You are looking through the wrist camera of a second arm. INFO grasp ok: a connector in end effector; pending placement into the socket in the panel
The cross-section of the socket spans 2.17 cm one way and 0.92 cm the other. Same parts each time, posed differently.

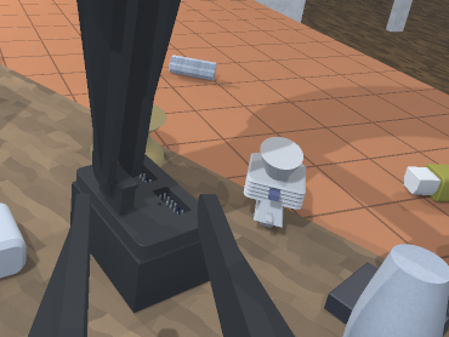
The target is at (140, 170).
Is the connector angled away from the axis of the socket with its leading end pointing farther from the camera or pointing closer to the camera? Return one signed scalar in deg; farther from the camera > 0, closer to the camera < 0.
+2
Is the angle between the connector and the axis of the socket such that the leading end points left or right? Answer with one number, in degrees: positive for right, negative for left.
0
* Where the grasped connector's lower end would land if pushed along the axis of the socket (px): (115, 203)

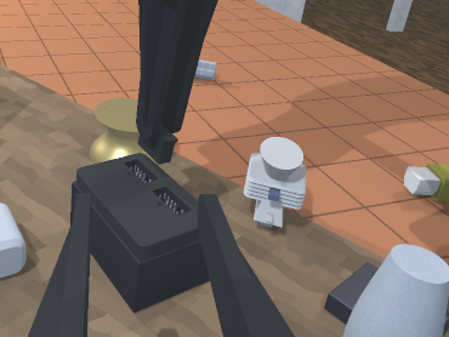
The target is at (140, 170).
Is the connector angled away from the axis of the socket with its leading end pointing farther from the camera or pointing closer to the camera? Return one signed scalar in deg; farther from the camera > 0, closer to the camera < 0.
+1
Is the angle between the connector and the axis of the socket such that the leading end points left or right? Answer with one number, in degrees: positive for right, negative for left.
-5
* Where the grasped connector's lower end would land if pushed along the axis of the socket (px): (151, 171)

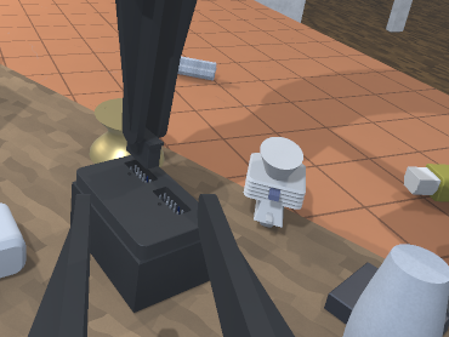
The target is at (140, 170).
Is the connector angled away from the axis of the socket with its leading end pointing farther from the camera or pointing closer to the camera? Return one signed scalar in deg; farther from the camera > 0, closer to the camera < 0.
0
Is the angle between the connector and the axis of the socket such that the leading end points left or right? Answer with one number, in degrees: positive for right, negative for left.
0
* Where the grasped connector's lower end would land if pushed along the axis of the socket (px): (140, 170)

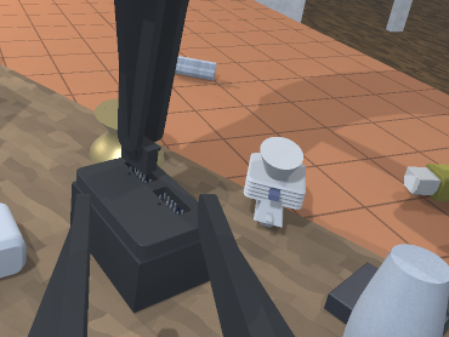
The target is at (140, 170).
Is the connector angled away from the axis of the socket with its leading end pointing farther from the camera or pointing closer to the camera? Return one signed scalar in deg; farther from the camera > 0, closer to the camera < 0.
0
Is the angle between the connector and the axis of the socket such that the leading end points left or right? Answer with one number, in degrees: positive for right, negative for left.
0
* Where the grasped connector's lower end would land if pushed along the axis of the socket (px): (137, 172)

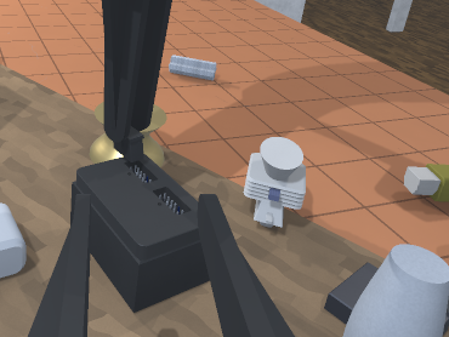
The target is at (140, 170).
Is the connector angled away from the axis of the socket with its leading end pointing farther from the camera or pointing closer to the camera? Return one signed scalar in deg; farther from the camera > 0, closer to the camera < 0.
-1
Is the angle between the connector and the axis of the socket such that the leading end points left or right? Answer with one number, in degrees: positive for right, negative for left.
+9
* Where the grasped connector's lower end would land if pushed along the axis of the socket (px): (128, 157)

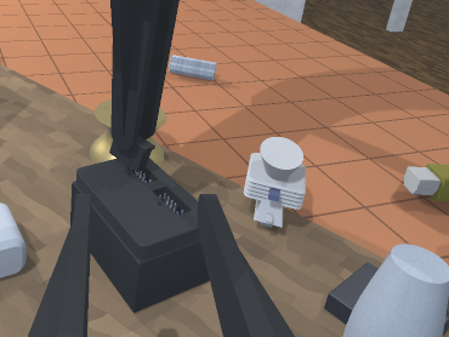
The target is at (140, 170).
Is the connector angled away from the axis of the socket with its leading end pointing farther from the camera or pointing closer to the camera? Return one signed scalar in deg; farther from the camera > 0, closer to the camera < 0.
-2
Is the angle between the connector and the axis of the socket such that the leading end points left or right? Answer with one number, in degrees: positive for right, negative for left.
-10
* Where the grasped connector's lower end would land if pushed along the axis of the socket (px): (126, 167)

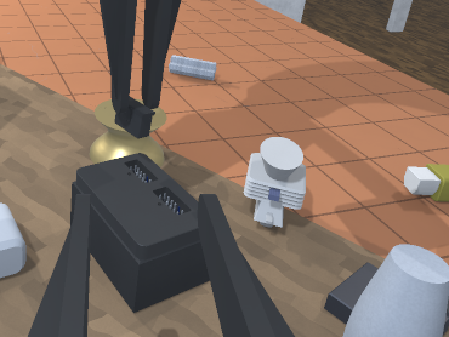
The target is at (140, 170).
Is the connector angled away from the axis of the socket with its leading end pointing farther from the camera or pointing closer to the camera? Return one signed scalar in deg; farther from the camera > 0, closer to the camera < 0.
-2
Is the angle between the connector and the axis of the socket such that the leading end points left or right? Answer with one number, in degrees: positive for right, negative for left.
-3
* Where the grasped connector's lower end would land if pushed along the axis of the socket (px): (128, 160)

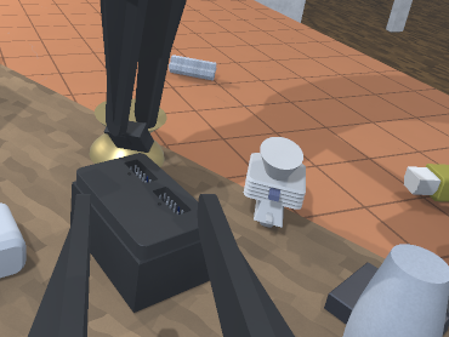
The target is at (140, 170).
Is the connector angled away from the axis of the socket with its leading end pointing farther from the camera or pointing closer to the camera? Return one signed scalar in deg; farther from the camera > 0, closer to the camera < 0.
+24
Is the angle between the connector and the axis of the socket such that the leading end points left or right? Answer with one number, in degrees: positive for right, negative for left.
+25
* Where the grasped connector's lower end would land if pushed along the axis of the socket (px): (132, 168)
